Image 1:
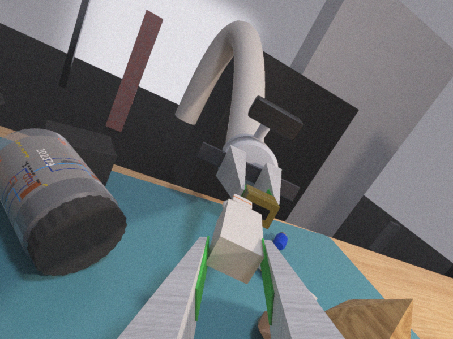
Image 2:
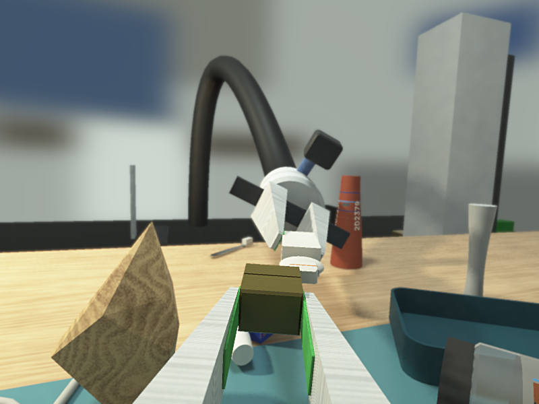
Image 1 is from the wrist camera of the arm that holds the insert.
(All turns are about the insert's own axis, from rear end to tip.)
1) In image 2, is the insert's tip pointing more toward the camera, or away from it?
toward
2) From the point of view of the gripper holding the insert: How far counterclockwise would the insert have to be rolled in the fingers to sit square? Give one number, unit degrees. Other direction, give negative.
24
